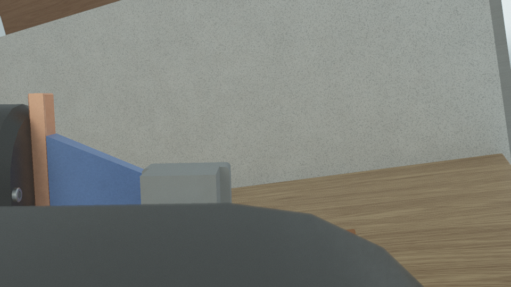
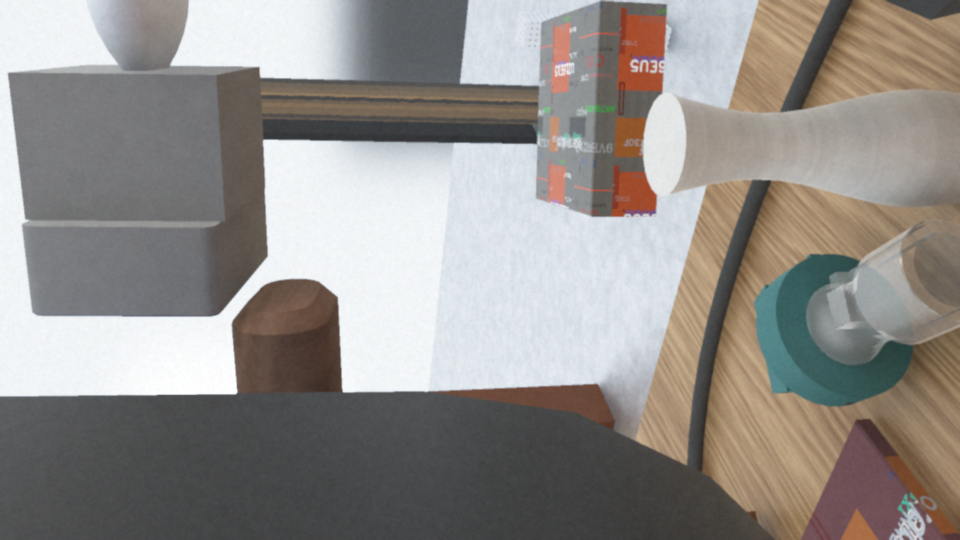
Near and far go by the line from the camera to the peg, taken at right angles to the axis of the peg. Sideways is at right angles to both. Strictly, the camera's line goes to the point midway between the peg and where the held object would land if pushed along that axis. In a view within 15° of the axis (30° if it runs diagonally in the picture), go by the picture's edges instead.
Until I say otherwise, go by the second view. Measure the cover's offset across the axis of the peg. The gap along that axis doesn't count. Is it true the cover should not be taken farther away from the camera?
Yes

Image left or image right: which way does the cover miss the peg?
Image left
